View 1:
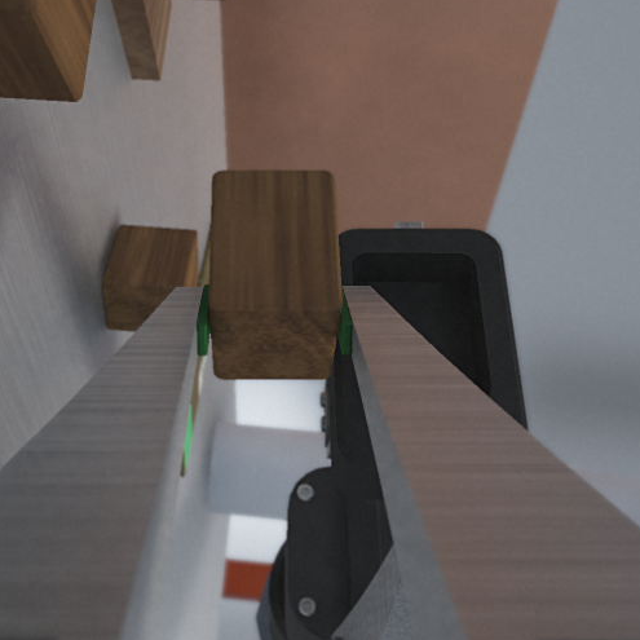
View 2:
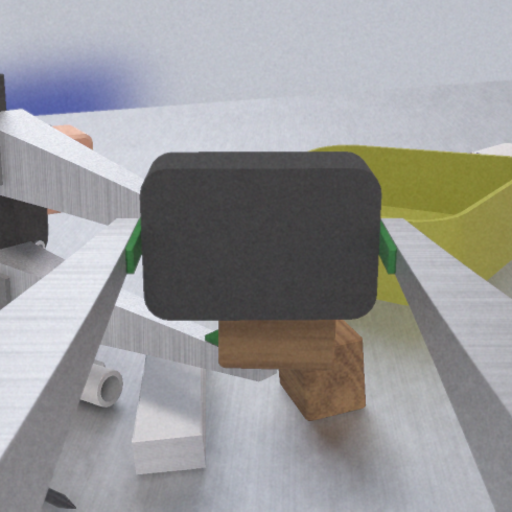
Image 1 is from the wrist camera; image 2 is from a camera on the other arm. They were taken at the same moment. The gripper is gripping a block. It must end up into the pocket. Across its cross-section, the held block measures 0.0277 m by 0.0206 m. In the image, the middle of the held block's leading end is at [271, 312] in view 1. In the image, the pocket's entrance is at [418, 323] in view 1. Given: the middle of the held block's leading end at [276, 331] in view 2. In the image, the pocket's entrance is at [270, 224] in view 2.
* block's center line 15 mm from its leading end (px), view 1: [273, 267]
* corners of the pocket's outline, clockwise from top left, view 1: [351, 252], [474, 253], [493, 402], [358, 400]
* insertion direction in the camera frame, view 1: [0.04, 0.52, 0.86]
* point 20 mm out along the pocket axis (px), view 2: [267, 200]
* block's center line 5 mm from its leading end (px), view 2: [276, 322]
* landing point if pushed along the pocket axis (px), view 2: [276, 333]
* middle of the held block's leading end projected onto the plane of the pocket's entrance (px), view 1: [271, 315]

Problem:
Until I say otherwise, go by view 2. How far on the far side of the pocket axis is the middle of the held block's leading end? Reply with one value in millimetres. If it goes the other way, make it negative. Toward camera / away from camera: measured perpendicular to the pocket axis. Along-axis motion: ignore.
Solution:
26.6

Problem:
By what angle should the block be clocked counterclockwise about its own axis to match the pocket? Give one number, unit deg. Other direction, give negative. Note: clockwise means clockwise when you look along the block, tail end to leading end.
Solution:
-1

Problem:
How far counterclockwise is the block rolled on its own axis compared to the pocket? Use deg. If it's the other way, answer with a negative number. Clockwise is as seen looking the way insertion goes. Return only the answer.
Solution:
1

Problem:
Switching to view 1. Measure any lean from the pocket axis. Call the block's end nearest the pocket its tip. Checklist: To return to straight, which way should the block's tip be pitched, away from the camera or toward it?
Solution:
The tip should be pitched 3° away from the camera.

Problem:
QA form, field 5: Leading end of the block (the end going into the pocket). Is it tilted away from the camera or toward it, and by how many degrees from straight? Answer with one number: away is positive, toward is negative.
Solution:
-3°
